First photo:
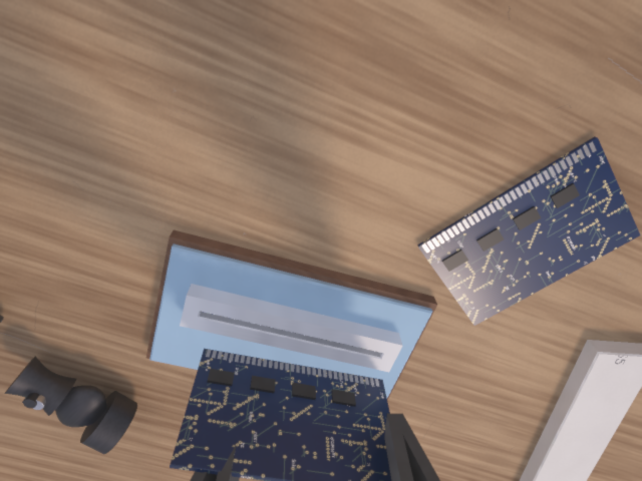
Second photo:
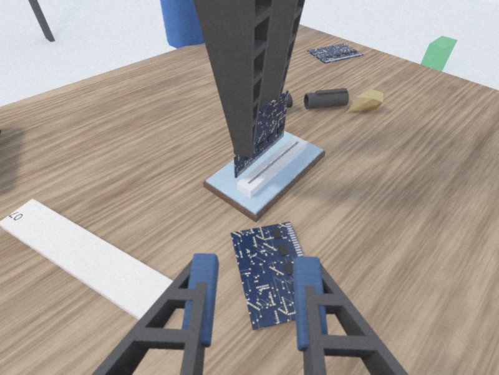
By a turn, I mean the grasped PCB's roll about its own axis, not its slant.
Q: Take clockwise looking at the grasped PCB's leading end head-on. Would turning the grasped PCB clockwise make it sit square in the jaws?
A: yes
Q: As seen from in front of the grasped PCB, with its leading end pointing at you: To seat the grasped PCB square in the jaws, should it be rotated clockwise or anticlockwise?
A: clockwise
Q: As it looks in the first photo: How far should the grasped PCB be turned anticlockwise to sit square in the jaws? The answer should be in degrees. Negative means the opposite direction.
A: 15
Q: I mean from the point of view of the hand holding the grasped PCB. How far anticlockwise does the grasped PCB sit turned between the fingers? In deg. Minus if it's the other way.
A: -15
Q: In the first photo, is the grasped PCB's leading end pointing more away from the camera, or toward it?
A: away
